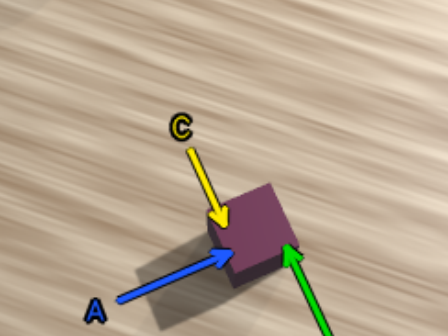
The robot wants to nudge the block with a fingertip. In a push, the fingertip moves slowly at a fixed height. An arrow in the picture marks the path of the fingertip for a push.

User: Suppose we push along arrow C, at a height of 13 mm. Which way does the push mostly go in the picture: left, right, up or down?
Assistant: down

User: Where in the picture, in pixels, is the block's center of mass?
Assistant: (251, 237)

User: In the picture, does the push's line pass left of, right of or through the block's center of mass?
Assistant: Left of it

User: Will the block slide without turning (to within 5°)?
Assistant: No.
